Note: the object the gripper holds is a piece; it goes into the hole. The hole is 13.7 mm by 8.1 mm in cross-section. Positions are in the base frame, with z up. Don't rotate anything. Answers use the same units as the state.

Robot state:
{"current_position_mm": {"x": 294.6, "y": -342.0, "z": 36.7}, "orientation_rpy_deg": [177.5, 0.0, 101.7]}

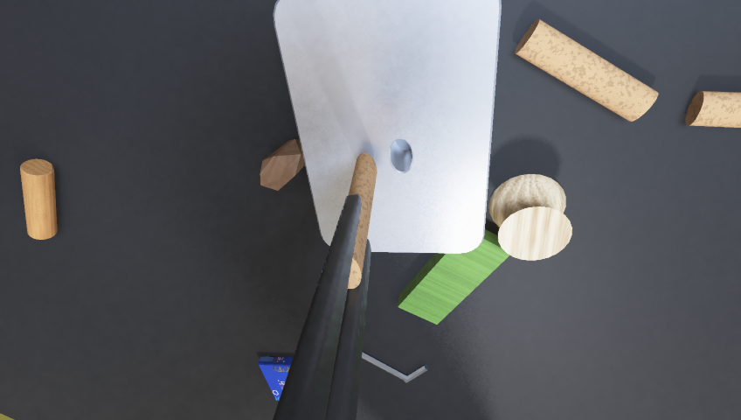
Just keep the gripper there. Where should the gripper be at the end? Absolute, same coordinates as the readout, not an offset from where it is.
{"x": 294.6, "y": -342.0, "z": 36.7}
